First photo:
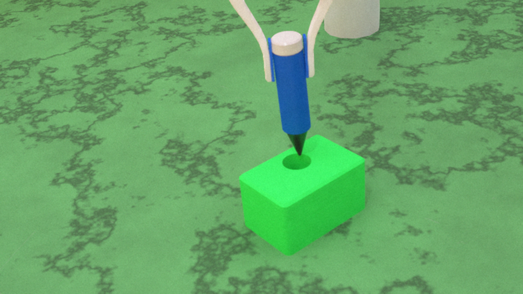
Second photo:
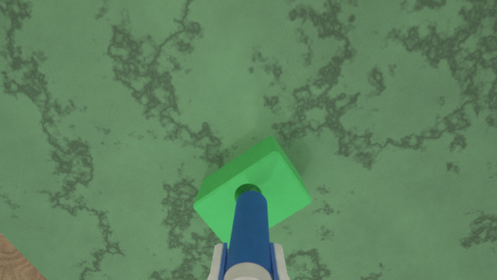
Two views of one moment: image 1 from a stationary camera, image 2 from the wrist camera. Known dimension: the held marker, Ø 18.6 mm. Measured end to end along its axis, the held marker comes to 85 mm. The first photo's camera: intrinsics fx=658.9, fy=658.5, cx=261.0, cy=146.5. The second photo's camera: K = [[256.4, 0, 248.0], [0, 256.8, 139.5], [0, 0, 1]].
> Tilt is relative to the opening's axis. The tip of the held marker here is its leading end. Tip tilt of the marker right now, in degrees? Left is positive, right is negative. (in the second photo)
-2°
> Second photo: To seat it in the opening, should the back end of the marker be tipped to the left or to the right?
right
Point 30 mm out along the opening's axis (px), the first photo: (293, 122)
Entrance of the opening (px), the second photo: (248, 196)
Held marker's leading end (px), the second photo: (252, 187)
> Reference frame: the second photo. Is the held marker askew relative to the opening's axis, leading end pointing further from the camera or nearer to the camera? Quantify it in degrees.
Nearer, 1 degree
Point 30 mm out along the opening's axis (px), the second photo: (248, 222)
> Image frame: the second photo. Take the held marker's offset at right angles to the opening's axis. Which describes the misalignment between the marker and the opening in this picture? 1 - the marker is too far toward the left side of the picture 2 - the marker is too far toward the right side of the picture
2
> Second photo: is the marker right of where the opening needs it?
yes
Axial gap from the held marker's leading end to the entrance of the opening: 0.2 mm
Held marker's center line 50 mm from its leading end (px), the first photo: (292, 89)
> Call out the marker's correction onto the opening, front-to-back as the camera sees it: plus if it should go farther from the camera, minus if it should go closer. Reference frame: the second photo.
+6.9 mm
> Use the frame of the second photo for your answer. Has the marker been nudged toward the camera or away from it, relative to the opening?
Toward it
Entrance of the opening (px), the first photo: (296, 161)
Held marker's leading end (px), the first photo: (299, 154)
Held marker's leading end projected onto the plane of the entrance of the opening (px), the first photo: (299, 155)
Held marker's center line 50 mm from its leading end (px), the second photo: (250, 235)
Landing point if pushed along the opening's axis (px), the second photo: (252, 186)
